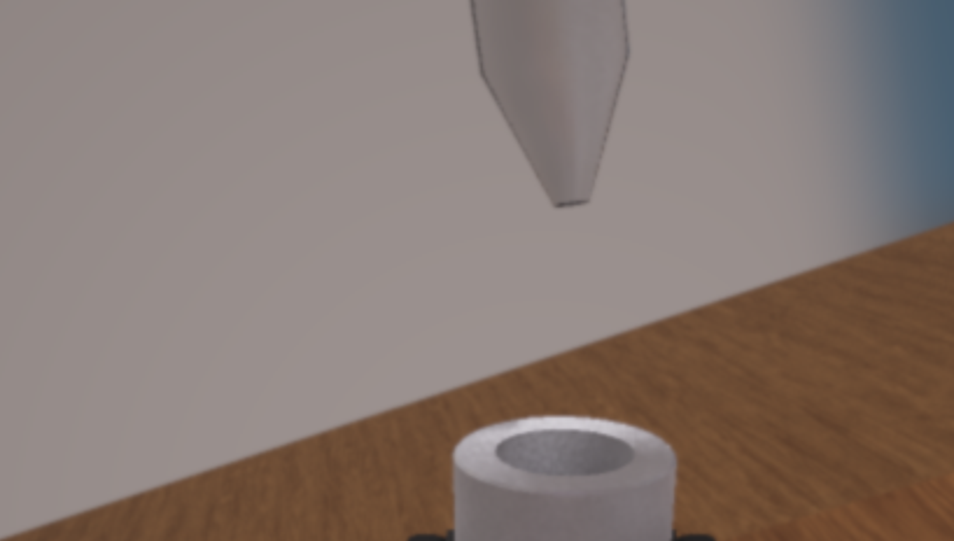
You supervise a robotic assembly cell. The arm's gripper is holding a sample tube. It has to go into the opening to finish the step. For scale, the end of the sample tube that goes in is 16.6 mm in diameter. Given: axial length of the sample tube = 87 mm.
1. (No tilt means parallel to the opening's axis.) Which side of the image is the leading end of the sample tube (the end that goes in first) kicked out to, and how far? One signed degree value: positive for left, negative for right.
-8°
